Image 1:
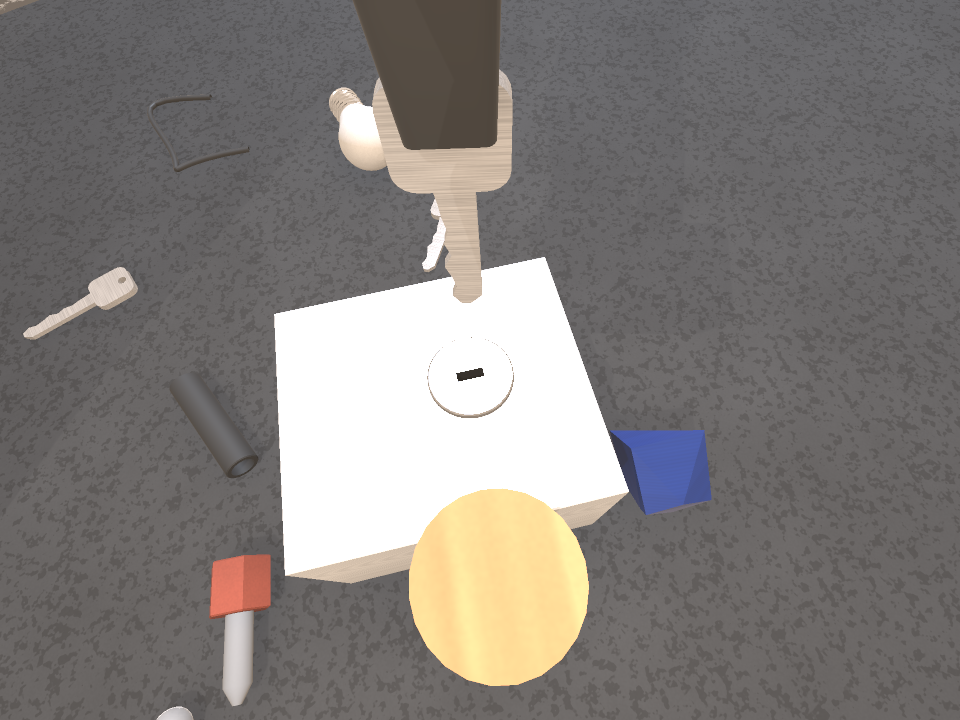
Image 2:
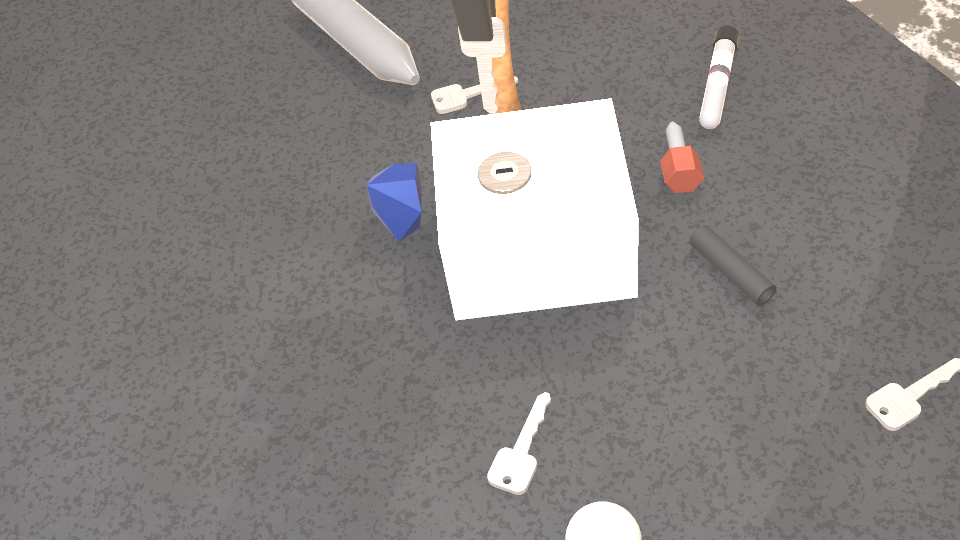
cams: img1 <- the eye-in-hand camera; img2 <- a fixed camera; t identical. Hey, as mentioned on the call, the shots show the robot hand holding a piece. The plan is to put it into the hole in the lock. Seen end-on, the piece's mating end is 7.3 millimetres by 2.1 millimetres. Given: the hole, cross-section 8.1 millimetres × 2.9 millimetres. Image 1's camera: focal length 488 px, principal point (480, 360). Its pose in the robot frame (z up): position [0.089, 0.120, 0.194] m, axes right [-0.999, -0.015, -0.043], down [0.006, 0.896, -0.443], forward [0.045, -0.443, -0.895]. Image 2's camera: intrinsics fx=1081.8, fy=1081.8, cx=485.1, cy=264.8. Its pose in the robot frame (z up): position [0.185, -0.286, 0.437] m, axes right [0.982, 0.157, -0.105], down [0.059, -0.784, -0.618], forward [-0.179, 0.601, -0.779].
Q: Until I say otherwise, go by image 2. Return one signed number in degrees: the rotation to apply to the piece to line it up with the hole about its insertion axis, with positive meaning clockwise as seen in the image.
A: -13.0

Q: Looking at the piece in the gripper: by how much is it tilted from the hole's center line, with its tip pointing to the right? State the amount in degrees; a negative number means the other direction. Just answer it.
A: 0.0

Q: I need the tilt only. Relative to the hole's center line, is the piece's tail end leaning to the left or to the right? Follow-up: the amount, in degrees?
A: 0.0°
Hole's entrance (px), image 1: (470, 374)
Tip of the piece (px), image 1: (466, 298)
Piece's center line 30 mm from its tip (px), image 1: (454, 200)
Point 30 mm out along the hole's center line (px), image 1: (462, 322)
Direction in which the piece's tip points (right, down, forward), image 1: [0.04, 0.44, 0.90]
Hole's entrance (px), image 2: (504, 170)
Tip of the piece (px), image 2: (492, 111)
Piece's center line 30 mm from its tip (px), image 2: (485, 60)
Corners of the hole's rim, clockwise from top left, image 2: (495, 169), (512, 167), (513, 171), (496, 173)
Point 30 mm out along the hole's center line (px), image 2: (498, 125)
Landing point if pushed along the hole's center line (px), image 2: (500, 171)
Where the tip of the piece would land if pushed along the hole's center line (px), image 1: (475, 372)

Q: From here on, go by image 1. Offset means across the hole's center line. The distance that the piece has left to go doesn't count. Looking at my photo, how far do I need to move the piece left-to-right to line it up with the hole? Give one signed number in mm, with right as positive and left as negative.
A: -1.7 mm
